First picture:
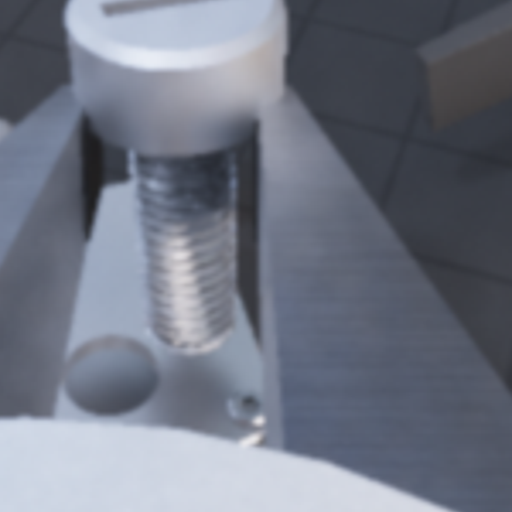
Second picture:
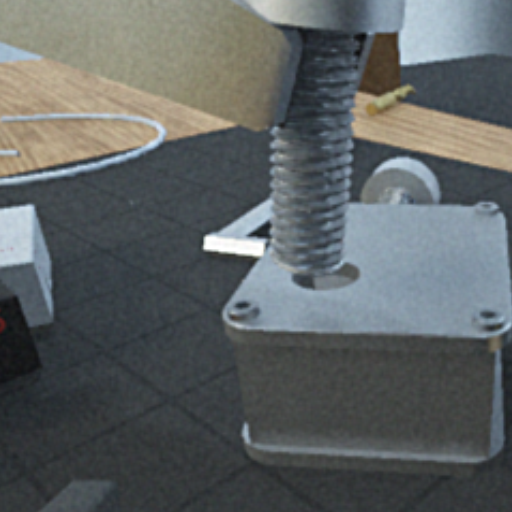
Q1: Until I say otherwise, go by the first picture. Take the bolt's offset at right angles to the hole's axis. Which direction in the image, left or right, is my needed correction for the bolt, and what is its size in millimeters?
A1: Left, 13.6 mm
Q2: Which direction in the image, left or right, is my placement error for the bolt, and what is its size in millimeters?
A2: Right, 13.6 mm
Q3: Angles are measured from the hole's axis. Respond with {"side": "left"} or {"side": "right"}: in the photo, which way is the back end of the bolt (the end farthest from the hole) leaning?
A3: {"side": "left"}
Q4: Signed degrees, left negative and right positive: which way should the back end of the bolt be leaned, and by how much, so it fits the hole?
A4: +2°
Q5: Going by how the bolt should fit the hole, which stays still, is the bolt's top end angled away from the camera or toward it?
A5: The top end is angled 7 degrees away from the camera.
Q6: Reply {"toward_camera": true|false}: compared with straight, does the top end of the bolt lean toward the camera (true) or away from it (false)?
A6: {"toward_camera": false}
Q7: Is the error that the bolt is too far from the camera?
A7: Yes
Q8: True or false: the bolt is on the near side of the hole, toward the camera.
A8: False
